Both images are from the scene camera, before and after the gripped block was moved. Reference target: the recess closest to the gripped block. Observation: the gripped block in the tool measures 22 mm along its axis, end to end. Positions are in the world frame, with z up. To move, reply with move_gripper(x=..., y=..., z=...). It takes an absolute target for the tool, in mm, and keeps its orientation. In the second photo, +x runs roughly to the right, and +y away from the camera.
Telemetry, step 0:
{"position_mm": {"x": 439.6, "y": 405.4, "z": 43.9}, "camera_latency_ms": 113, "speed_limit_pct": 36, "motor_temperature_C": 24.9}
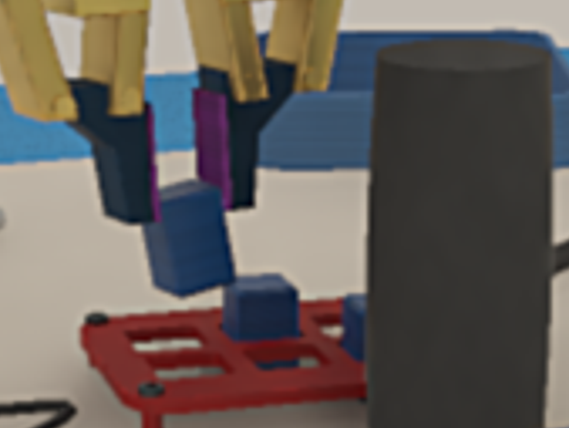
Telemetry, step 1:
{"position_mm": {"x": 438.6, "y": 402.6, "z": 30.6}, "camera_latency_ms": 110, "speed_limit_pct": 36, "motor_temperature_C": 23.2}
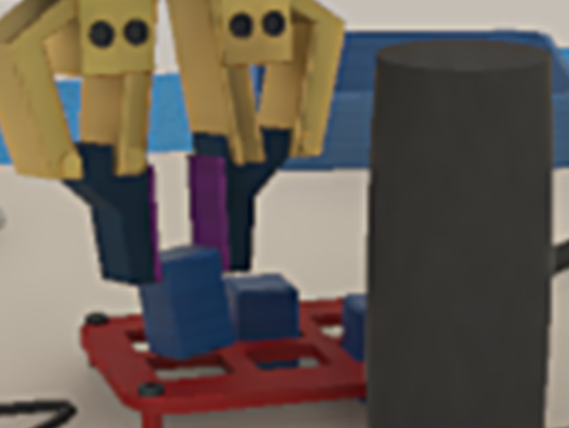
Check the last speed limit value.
36%
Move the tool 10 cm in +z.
move_gripper(x=438.6, y=402.6, z=130.6)
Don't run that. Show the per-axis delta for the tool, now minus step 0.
{"x": -1.0, "y": -2.8, "z": -13.3}
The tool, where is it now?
{"x": 438.6, "y": 402.6, "z": 30.6}
